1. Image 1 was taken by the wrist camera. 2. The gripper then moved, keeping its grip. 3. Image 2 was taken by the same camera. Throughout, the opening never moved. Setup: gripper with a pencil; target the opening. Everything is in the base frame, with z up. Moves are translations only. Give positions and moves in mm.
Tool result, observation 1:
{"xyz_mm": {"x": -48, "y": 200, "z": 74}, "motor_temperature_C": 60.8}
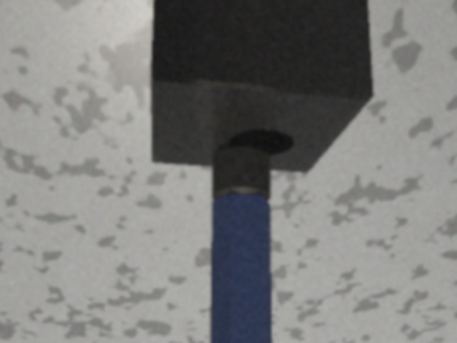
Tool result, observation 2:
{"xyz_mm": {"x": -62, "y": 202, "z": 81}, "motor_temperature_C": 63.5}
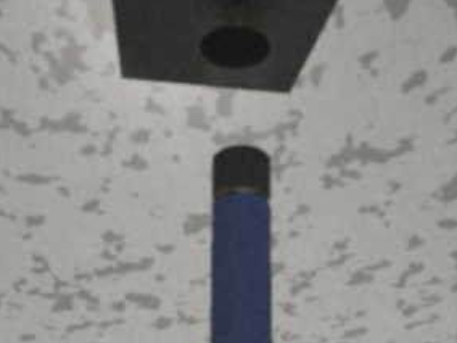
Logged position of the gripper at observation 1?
{"x": -48, "y": 200, "z": 74}

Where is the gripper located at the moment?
{"x": -62, "y": 202, "z": 81}
